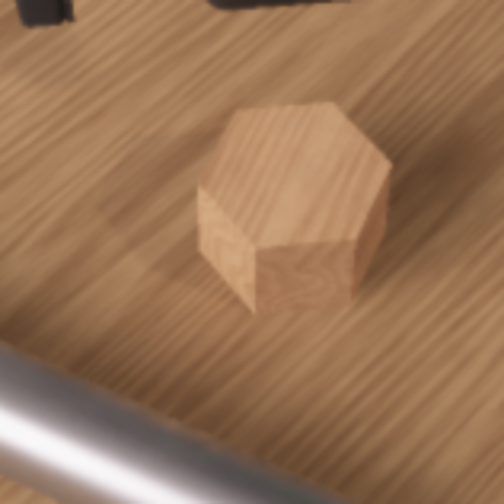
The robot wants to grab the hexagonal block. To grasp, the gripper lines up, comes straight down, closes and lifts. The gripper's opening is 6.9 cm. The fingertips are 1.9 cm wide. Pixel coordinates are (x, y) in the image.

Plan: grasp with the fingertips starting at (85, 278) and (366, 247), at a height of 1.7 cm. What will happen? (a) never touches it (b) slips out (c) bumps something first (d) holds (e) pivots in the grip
c
